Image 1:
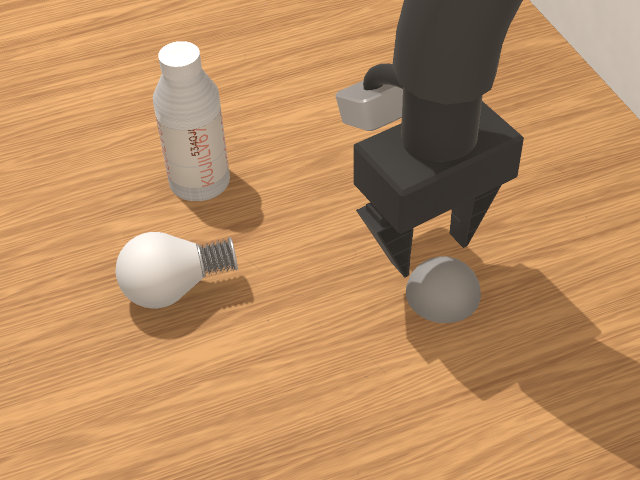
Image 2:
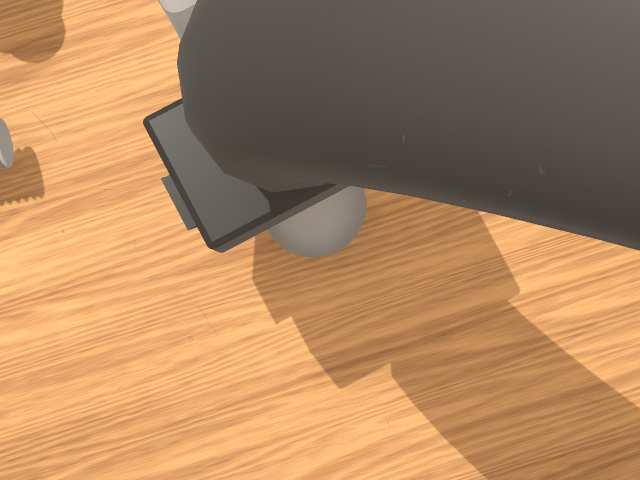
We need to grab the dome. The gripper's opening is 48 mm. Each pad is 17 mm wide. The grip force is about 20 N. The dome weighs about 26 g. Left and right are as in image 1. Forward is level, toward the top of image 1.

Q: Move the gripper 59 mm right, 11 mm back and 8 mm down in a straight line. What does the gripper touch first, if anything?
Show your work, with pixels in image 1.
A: Path of the gripper's tip: [429, 254] to [511, 271]
Height above the table: 24 mm to 16 mm
After 12 mm, a finger hits the dome at [425, 278].
Answer: The dome
